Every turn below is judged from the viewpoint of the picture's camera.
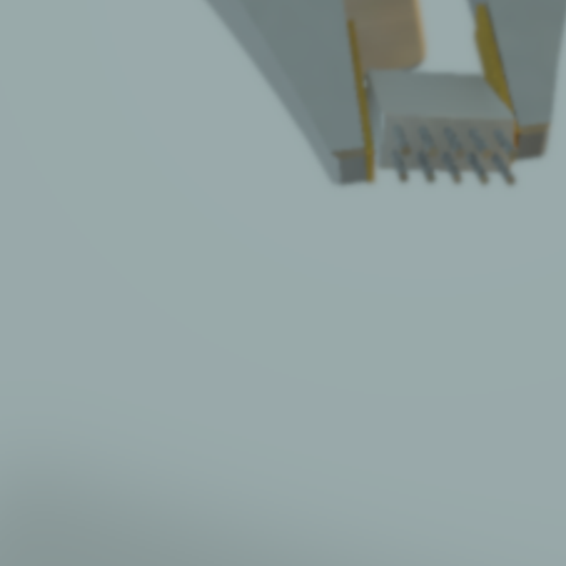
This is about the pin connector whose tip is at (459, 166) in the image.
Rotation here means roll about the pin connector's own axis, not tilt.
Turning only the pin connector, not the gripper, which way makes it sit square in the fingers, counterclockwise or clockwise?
Counterclockwise
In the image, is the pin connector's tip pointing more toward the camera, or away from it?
Toward
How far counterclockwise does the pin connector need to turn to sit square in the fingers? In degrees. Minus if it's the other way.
10
